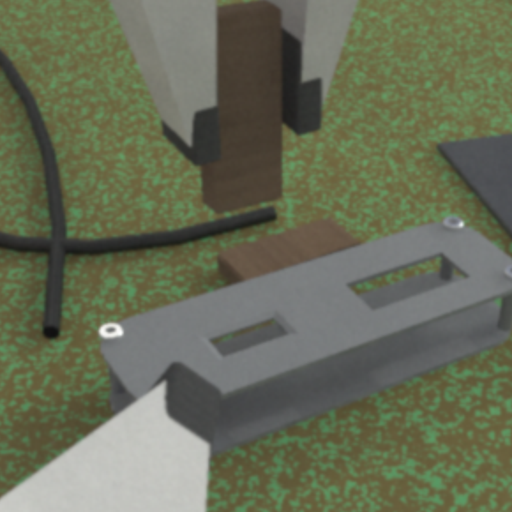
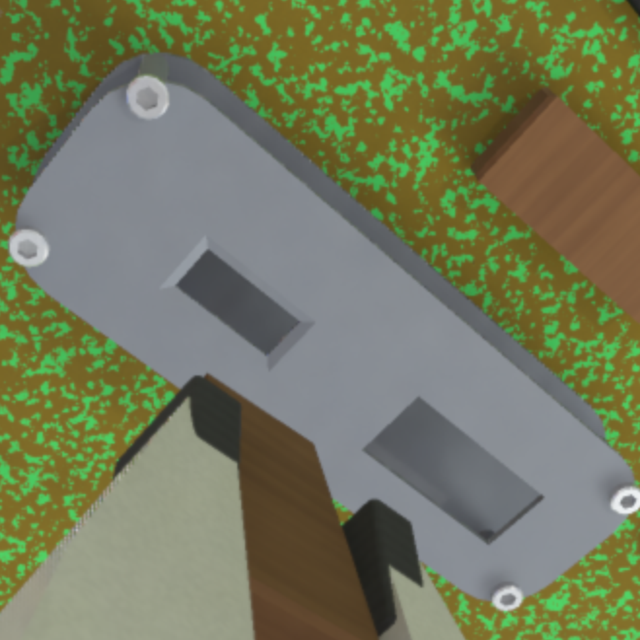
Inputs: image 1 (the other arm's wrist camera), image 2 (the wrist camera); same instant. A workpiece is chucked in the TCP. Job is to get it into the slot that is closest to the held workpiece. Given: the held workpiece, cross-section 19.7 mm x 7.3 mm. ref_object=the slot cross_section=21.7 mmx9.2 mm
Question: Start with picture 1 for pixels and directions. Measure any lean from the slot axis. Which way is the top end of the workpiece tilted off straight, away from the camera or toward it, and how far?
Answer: Away from the camera, 5.3 degrees

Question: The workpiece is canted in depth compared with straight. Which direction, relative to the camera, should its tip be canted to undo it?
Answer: Away from the camera

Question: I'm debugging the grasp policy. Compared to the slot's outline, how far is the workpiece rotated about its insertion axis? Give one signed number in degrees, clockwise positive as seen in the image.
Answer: -1.7°

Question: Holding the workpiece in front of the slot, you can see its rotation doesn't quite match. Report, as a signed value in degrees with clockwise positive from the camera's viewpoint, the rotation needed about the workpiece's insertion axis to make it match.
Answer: +1.7 degrees

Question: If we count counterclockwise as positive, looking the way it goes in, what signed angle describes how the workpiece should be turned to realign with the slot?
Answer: -1.7°
